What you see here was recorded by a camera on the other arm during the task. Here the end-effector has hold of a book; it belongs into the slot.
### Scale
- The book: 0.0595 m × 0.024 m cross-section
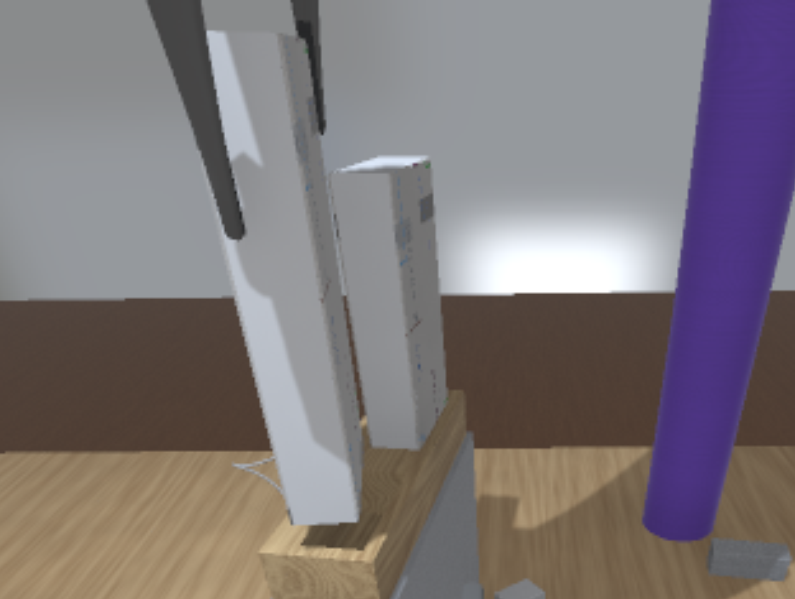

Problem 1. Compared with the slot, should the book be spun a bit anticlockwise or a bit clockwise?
clockwise

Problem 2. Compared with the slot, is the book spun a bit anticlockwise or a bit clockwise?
anticlockwise

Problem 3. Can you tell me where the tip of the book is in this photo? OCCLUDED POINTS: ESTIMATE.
(330, 482)

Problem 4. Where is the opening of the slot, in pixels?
(357, 506)

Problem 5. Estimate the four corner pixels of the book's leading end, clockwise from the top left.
(307, 449), (362, 447), (358, 521), (292, 525)

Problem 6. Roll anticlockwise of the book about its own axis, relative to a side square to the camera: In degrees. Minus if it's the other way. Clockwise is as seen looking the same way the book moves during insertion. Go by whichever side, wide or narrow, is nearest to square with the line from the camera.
-9

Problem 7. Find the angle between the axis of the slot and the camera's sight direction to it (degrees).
61°

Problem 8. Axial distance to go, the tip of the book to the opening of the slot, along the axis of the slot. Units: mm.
12.3 mm

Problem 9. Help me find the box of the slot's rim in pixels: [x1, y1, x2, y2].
[299, 470, 407, 550]

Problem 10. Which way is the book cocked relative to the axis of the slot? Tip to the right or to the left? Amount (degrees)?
left, 1°

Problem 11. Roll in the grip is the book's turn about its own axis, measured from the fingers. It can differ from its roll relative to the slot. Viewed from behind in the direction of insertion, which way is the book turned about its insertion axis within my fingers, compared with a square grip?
Anticlockwise

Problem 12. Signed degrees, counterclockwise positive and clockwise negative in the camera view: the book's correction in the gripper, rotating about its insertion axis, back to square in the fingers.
-16°

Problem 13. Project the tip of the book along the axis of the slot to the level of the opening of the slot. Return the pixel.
(336, 510)
